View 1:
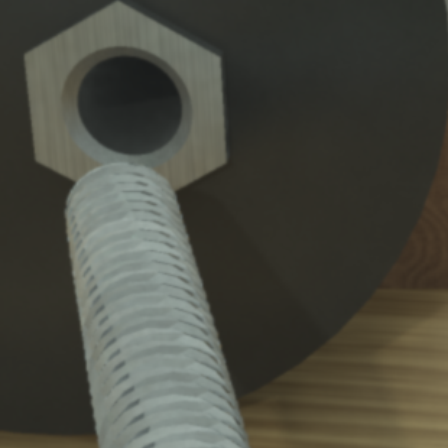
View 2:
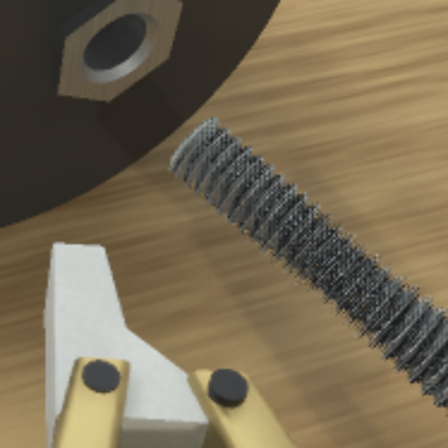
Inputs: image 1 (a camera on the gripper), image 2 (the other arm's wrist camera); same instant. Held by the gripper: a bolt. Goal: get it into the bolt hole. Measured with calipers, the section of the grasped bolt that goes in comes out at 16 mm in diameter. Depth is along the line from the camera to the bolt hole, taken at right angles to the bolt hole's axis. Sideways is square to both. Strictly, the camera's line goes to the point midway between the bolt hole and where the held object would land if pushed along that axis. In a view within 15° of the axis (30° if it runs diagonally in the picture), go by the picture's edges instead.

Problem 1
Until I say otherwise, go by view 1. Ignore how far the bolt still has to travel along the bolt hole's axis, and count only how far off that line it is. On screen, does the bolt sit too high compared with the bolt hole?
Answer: No
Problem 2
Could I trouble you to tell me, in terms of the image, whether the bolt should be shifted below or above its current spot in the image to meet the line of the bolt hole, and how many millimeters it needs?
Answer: Above, 8.0 mm
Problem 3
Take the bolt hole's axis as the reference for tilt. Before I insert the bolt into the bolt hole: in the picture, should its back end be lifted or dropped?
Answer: Lifted
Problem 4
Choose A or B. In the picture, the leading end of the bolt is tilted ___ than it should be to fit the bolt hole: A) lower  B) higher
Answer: B
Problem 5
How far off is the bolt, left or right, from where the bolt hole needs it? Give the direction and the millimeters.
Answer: 3.8 mm right
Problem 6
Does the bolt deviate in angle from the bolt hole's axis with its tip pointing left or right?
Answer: left
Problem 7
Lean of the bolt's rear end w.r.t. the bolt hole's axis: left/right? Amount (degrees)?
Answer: 17° right
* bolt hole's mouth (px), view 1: [127, 109]
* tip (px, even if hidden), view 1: [121, 209]
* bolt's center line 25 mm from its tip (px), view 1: [139, 292]
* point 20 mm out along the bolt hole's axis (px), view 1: [96, 146]
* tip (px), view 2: [190, 143]
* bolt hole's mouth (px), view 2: [119, 48]
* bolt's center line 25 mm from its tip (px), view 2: [282, 221]
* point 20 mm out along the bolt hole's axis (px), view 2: [168, 107]
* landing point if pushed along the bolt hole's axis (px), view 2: [129, 68]
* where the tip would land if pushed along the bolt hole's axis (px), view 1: [156, 157]
